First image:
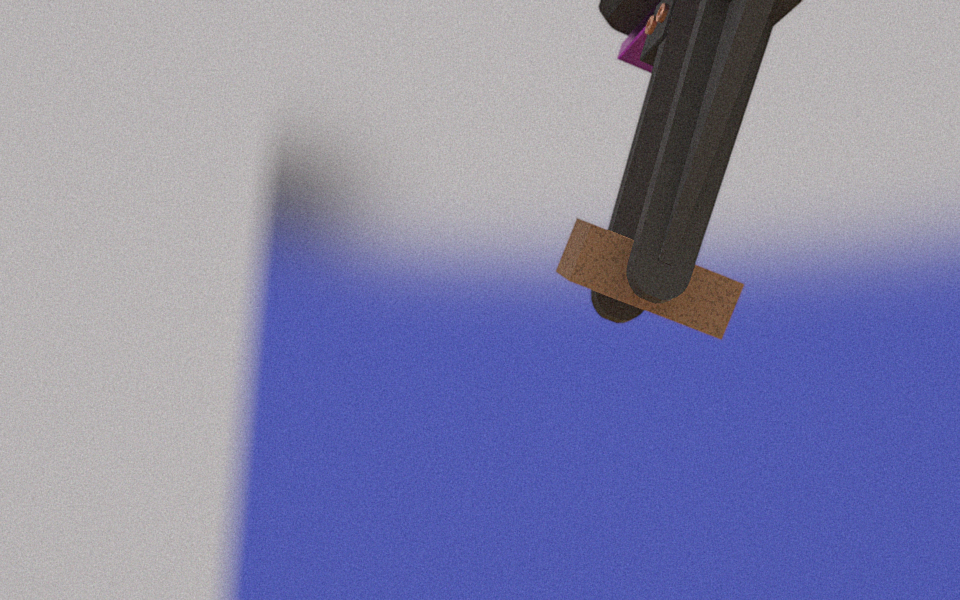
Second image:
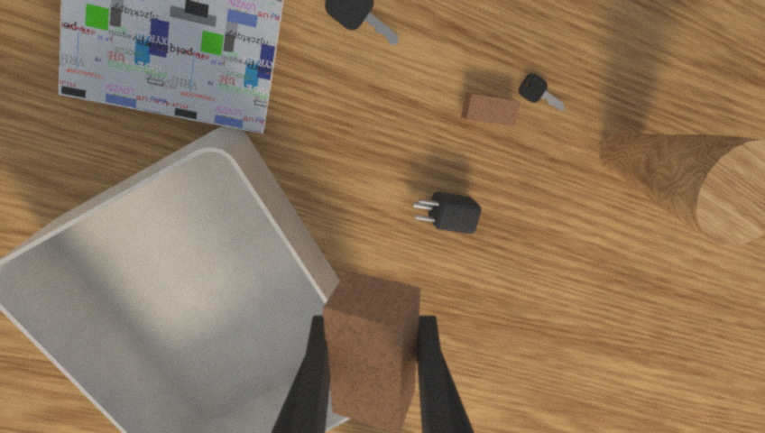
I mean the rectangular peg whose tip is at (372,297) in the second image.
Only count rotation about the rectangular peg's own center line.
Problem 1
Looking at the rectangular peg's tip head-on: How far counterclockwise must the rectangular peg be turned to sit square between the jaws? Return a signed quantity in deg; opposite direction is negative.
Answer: 19.9
